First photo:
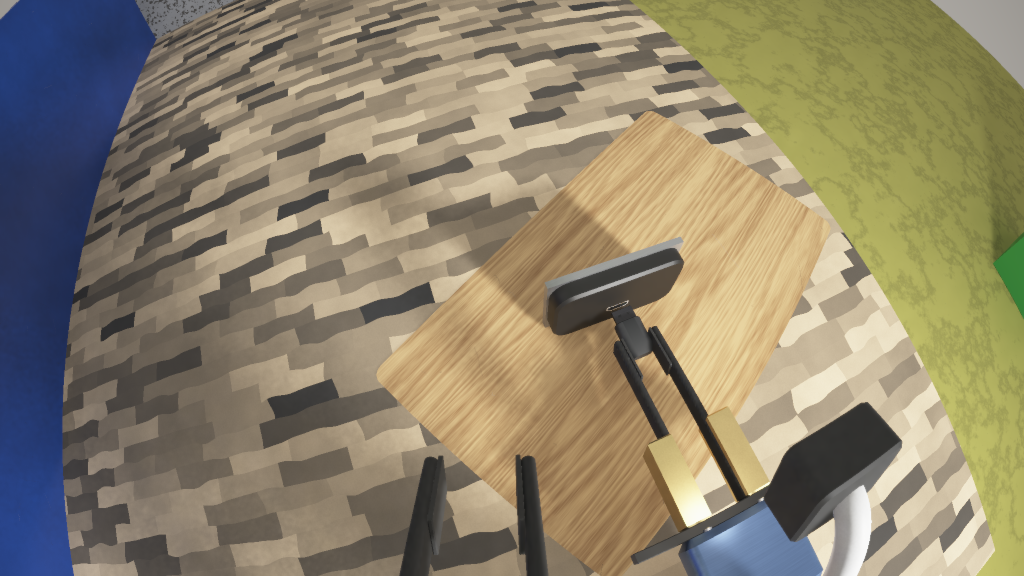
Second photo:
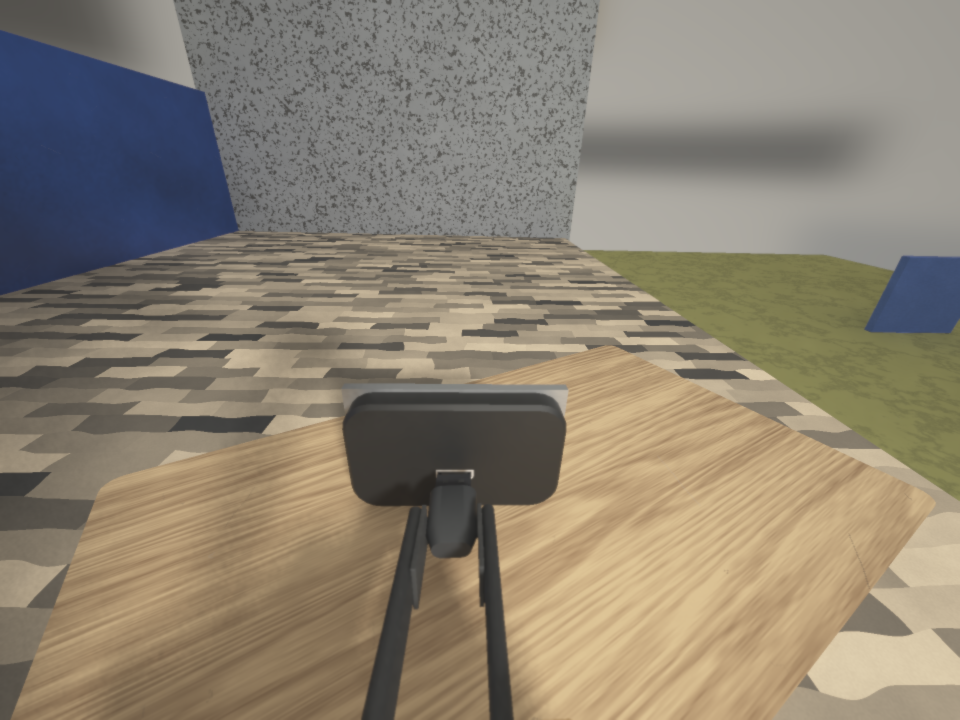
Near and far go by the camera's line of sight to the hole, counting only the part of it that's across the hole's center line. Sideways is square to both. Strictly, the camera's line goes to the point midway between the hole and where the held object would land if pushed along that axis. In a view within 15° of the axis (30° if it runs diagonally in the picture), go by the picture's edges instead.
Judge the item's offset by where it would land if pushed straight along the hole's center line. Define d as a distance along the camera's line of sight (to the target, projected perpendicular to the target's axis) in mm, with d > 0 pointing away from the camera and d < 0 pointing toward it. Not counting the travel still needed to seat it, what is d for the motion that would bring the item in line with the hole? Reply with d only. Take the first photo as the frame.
3.0

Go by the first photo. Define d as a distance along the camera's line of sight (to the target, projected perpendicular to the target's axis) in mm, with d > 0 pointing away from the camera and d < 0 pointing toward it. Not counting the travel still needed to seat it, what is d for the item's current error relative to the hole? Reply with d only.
-3.0

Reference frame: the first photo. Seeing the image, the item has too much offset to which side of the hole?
The right
